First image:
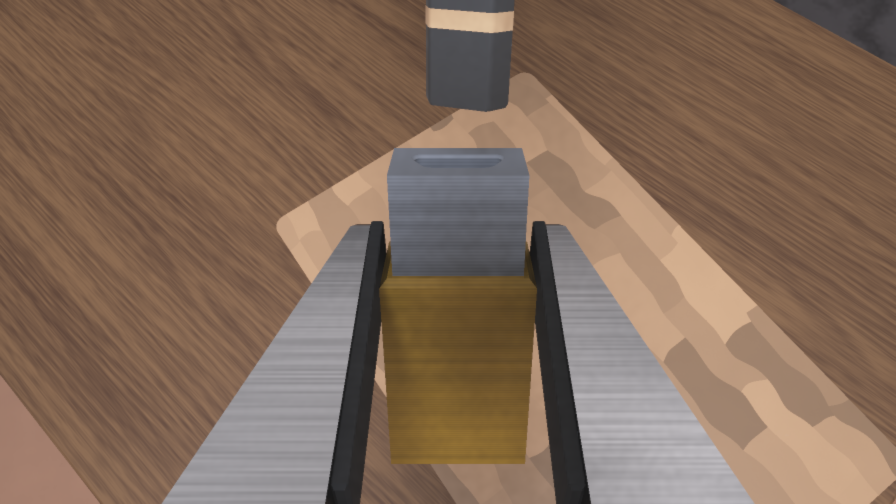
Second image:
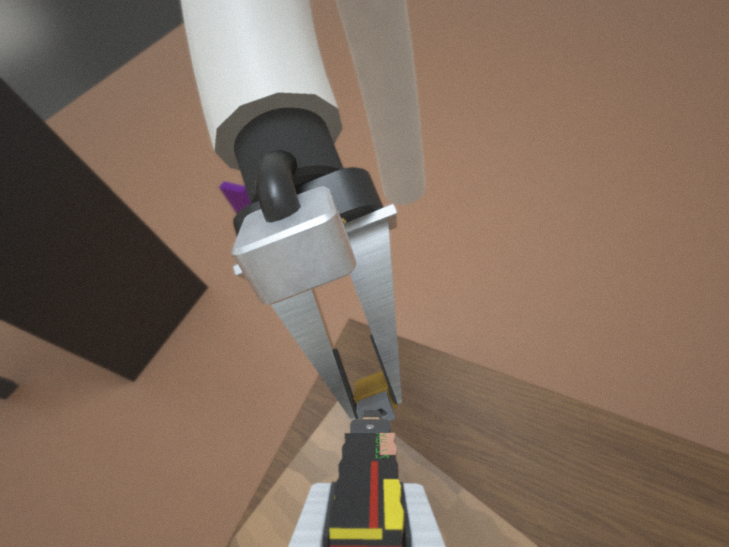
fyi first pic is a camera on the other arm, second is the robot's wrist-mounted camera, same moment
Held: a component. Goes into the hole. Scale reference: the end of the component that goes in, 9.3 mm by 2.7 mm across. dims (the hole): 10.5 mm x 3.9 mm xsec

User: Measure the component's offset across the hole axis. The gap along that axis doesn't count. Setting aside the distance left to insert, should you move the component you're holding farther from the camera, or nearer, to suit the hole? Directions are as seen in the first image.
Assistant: Farther
